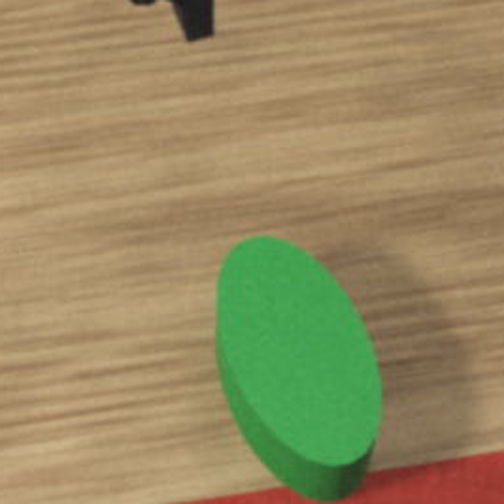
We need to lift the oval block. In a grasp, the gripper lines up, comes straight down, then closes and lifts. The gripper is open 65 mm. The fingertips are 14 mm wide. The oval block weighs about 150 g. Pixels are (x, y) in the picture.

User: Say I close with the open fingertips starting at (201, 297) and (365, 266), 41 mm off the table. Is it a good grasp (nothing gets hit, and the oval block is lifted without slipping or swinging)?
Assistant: No.
